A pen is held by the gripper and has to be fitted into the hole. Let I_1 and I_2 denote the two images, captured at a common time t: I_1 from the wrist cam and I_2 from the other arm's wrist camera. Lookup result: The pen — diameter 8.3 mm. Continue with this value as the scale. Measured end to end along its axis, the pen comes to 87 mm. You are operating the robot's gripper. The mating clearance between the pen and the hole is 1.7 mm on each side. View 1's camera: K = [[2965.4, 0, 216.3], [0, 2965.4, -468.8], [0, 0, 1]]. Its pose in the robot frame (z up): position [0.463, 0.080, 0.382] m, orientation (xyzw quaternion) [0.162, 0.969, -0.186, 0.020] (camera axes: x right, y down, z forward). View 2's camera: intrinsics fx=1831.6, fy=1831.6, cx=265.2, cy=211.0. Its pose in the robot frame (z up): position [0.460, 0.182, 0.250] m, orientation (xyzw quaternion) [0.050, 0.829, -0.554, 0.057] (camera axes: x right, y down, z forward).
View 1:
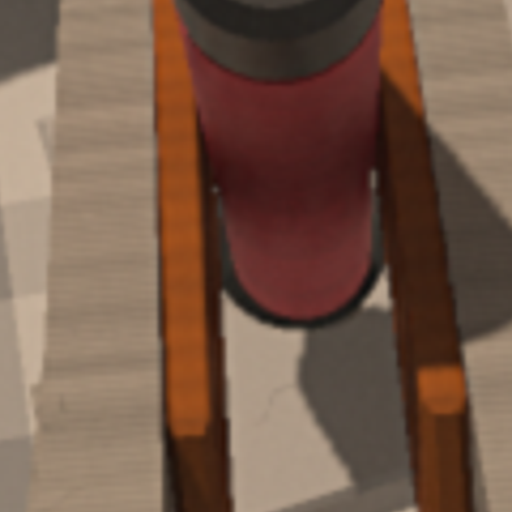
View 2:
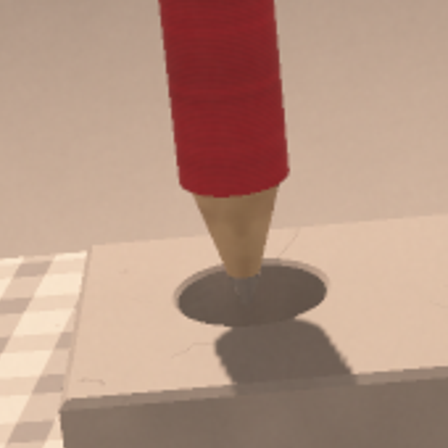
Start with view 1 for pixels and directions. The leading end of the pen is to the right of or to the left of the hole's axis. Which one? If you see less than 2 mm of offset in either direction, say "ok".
ok

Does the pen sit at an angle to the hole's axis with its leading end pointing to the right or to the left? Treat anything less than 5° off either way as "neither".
neither

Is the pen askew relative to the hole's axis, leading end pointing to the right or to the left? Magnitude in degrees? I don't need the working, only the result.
0°

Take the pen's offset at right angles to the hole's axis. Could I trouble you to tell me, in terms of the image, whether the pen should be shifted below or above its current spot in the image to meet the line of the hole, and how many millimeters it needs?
Above, 2.3 mm

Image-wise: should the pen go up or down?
Up

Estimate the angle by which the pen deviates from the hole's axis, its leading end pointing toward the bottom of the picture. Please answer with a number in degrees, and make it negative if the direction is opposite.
0

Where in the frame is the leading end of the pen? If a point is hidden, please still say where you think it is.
(303, 272)

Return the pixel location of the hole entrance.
(297, 236)

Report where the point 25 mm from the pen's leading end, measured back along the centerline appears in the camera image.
(297, 207)

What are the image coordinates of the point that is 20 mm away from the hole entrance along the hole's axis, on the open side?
(292, 182)

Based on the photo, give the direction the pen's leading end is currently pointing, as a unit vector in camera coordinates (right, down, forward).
[0.04, 0.38, 0.93]

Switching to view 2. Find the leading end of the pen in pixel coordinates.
(246, 302)

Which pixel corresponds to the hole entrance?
(251, 291)

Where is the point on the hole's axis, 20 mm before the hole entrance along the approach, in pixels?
(227, 47)

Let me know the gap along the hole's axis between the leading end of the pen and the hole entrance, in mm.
0.2

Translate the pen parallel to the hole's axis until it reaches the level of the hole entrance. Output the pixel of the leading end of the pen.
(247, 303)

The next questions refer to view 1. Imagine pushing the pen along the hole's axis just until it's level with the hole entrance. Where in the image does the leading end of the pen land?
(303, 272)

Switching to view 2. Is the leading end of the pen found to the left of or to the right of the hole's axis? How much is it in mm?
0.4 mm left
